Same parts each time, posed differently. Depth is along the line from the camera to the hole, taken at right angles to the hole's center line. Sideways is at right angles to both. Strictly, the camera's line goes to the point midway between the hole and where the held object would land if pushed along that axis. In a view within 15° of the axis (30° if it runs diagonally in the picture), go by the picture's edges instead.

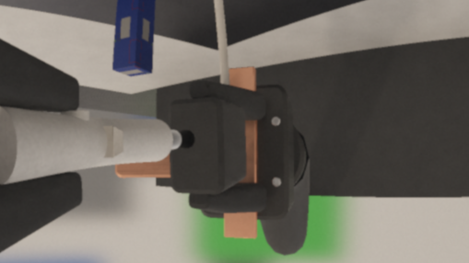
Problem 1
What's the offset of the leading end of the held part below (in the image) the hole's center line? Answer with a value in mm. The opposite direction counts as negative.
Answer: 0.0
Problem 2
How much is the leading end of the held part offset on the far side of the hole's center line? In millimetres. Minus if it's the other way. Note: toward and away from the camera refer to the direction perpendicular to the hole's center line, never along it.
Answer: 0.0
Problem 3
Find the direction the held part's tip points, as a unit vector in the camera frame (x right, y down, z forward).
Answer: [0.33, -0.01, 0.94]

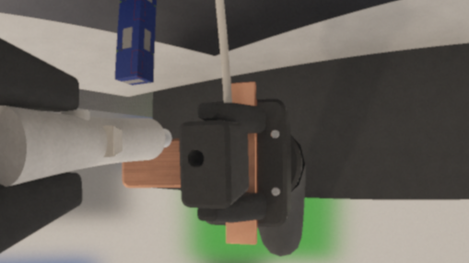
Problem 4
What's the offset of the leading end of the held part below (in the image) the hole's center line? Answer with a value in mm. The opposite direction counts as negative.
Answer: -8.2
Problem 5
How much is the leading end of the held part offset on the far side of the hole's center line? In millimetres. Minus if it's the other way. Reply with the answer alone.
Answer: 2.7
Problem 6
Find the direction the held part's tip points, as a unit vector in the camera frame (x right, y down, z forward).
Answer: [0.26, -0.02, 0.97]

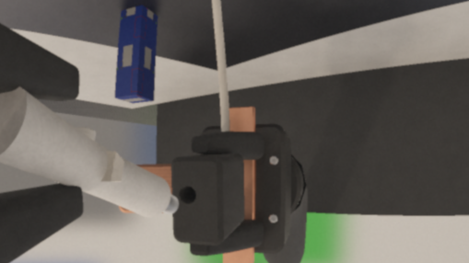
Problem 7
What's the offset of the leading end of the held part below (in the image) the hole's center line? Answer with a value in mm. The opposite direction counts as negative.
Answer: 0.9
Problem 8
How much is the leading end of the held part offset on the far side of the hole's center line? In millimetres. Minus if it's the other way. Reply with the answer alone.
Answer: -1.9
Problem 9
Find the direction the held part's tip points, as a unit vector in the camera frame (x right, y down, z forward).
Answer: [0.31, 0.36, 0.88]
